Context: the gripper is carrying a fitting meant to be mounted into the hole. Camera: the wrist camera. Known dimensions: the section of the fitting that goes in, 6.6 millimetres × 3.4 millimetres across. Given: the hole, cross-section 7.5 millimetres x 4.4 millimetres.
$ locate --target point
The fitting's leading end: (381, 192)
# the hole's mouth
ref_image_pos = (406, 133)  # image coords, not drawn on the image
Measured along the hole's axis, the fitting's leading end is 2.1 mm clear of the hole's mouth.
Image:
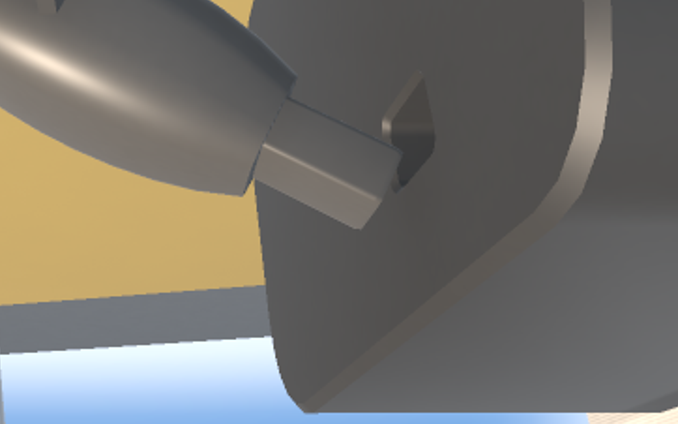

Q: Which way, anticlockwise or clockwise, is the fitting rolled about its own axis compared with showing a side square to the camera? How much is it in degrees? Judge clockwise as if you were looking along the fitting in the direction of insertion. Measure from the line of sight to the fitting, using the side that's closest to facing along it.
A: anticlockwise, 19 degrees

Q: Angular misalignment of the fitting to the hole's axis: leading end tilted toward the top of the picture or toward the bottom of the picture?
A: down

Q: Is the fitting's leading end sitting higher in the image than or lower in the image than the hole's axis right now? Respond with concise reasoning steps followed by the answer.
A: Leading end at (381, 192), hole at (406, 133)
Gap along the axis ≈ 2.1 mm
Pushed straight in, it lands at (417, 192)
Its miss has a component of 59.1 px toward the bottom of the picture
Scale that way ≈ 17.51 px/mm
Offset = 59.1 / 17.51 = 3.4 mm
So: lower

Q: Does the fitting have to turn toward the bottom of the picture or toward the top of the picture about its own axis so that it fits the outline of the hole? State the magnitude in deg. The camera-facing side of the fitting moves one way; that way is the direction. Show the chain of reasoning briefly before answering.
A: Across its leading end, its midline runs from (369, 218) to (393, 166)
Matched to the hole, that would run from (370, 217) to (392, 168)
So it's rolled about 6° toward the bottom of the picture
So: up, 6 degrees

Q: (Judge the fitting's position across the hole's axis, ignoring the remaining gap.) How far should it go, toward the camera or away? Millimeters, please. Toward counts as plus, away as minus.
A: -1.3 mm

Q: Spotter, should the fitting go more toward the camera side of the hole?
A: No

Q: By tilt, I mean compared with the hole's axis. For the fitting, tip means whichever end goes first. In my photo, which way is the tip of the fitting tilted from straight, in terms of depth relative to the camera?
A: Toward the camera

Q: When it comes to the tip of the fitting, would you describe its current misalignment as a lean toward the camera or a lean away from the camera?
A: Toward
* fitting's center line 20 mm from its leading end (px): (73, 42)
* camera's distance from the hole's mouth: 6.9 cm
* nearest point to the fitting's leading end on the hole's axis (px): (371, 133)
